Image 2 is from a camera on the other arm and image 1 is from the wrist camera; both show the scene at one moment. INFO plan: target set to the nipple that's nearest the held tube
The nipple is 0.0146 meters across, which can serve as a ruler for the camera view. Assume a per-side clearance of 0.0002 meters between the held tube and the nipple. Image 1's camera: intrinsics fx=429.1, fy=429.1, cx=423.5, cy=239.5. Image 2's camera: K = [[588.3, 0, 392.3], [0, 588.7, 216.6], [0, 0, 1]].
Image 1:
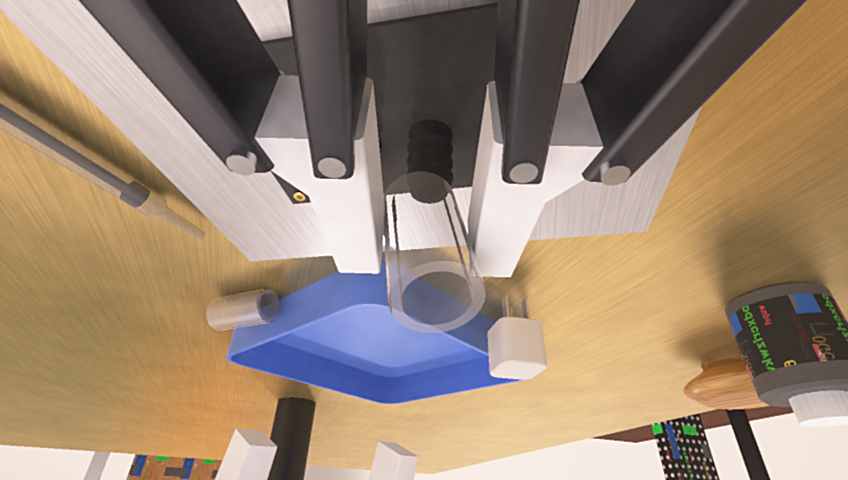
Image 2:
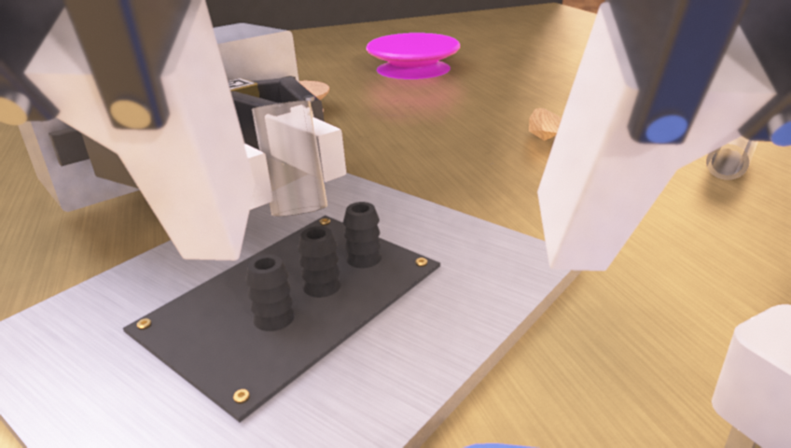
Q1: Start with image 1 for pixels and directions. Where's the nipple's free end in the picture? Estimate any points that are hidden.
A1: (429, 191)
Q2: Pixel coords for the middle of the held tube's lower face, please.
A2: (418, 204)
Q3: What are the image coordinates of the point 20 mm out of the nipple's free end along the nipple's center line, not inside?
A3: (427, 248)
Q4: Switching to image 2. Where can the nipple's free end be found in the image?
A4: (316, 234)
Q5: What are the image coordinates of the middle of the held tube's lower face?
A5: (299, 211)
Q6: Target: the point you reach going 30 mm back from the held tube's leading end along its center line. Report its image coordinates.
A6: (285, 127)
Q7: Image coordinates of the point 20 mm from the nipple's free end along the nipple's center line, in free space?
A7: (310, 184)
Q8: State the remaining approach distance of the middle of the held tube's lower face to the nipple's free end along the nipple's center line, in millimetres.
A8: 8.6 mm
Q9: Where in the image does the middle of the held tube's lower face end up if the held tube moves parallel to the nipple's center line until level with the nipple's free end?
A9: (302, 231)
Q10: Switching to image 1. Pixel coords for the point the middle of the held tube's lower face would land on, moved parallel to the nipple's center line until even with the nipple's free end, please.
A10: (419, 180)
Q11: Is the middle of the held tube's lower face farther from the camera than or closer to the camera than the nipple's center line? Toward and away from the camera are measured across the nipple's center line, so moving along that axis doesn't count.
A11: Closer
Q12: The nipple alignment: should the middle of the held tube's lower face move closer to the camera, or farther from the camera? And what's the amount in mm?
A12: Farther, 4.9 mm
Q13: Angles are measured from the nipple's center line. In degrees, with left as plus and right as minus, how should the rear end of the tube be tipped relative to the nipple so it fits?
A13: +7°
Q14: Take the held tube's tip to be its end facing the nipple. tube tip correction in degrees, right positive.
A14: 7
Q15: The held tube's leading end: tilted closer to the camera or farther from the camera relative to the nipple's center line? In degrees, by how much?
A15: Farther, 21 deg
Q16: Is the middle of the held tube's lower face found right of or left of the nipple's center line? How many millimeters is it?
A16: Left, 2.8 mm
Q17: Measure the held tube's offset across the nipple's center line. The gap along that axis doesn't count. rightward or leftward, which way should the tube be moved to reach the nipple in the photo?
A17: rightward
